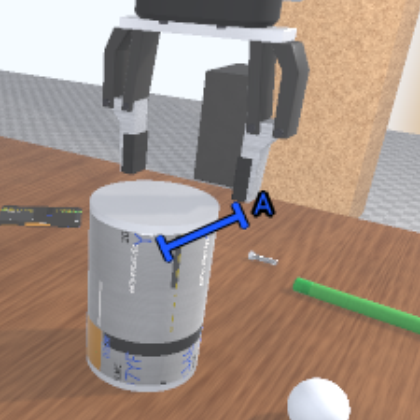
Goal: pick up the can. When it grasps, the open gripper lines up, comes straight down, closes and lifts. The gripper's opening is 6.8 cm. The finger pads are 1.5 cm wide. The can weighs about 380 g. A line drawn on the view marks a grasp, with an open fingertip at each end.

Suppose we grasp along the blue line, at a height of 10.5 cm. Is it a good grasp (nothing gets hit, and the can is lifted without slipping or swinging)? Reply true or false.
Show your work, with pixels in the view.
Open fingertips: (164, 248) and (240, 215)
Way in: clear.
The fingers overlap it by 0.5 cm from their tips.
They meet a corner or a slope.
That's too steep for friction to hold.
Answer: false
